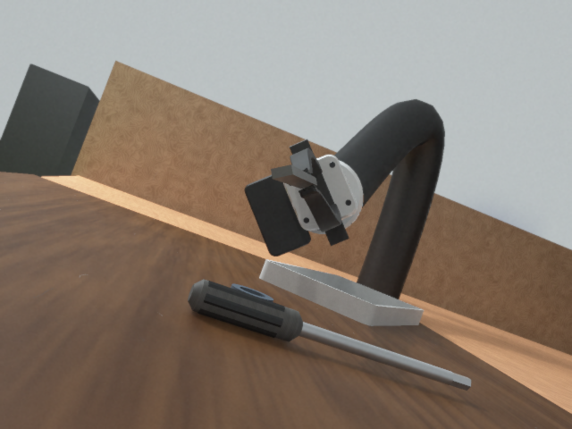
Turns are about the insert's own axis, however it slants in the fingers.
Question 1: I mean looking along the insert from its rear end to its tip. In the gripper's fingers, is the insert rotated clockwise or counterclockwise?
Counterclockwise
